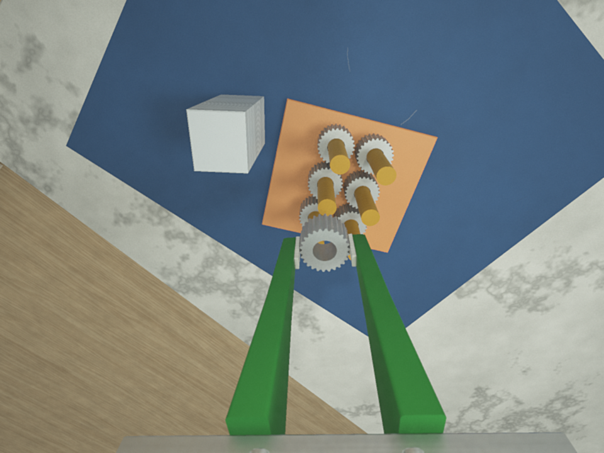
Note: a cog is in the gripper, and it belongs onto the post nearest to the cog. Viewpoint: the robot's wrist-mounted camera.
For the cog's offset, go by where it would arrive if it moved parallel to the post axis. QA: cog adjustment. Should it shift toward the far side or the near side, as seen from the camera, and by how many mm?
Near side, 3.4 mm
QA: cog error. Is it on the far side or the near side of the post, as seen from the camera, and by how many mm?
Far side, 3.4 mm
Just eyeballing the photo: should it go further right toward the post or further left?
It should go further right.
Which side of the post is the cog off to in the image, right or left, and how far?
Left, 2.9 mm
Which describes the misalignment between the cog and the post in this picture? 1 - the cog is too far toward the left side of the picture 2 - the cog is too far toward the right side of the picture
1
